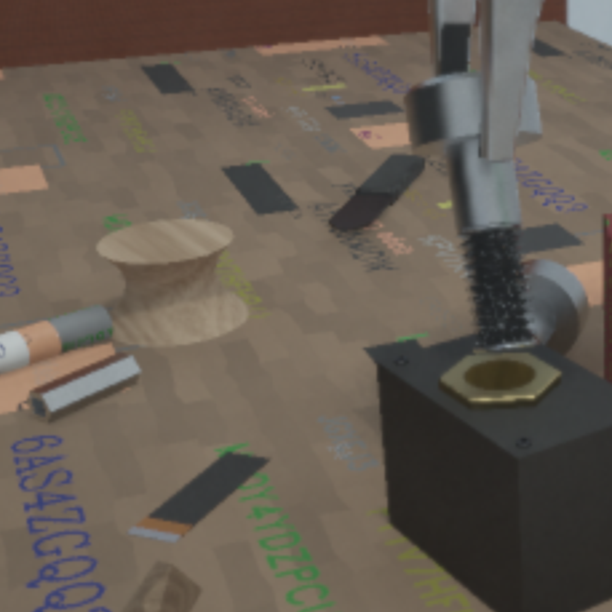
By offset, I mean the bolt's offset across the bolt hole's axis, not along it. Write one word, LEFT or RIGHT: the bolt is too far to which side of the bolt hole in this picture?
RIGHT
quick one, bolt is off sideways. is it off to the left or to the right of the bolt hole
to the right
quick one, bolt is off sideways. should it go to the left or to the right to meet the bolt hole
to the left
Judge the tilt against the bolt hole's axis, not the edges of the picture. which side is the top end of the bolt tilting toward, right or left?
left
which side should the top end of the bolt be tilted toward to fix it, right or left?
right
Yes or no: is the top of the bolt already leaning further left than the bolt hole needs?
yes
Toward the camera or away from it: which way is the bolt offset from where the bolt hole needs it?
Away
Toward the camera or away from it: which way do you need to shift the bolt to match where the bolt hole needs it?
Toward
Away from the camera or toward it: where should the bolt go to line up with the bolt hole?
Toward it
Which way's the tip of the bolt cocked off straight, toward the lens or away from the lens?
Toward
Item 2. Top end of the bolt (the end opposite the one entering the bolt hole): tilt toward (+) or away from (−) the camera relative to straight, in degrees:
-24.4°
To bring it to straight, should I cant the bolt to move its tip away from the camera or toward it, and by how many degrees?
Tip away from the camera, 24.4°
